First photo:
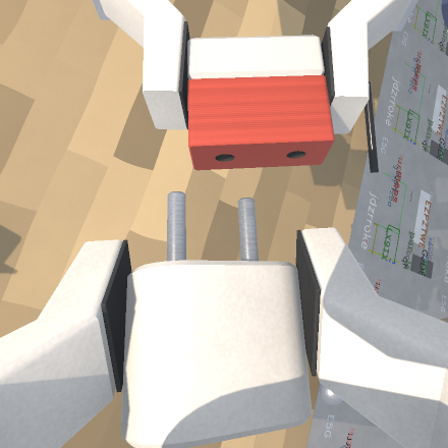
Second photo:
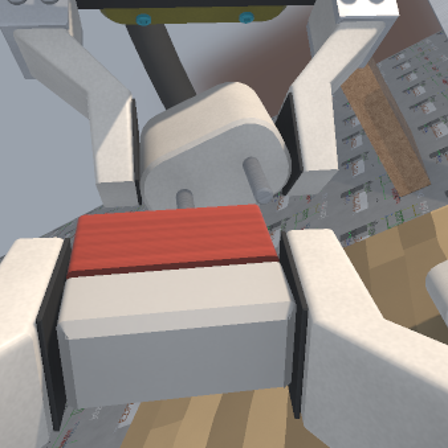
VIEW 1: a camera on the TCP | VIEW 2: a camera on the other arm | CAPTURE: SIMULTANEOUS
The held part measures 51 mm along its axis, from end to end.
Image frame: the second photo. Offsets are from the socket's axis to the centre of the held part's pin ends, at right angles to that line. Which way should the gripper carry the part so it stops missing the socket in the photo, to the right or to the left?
It should carry it to the left.
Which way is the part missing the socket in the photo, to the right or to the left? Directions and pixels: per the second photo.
It's missing it to the right.
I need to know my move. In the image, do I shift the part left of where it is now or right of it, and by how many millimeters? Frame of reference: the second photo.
Left of it, 13.0 mm
